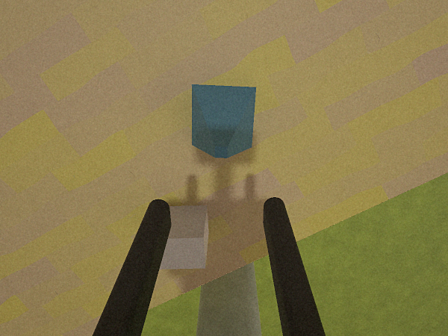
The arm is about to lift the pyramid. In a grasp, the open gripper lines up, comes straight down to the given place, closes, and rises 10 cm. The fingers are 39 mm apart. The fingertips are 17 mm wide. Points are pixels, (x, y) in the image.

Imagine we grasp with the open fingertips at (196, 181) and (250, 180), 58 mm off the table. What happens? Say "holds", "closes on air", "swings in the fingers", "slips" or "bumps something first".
closes on air
